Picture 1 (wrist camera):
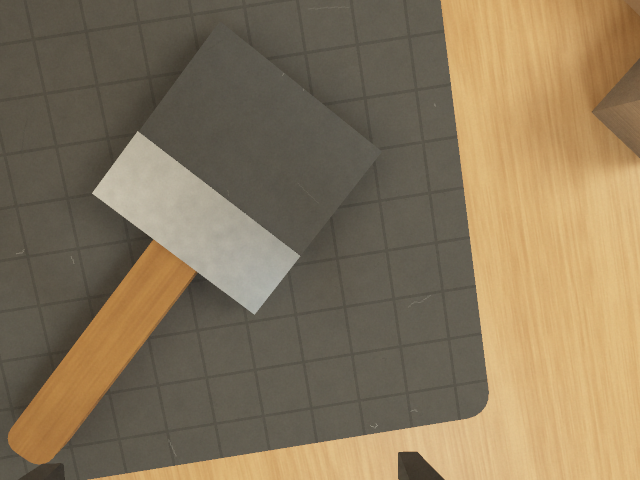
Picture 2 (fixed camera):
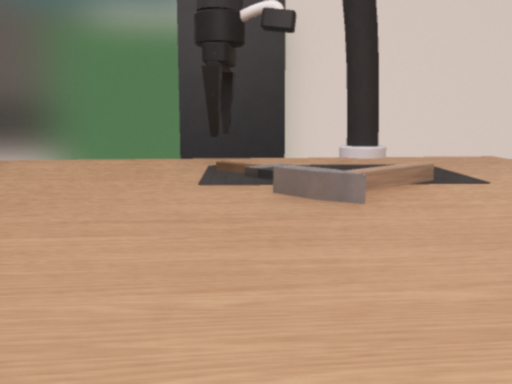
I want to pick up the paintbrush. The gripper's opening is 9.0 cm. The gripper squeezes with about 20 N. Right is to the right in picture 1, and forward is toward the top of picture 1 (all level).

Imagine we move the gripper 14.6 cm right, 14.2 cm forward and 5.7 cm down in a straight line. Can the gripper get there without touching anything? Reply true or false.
false
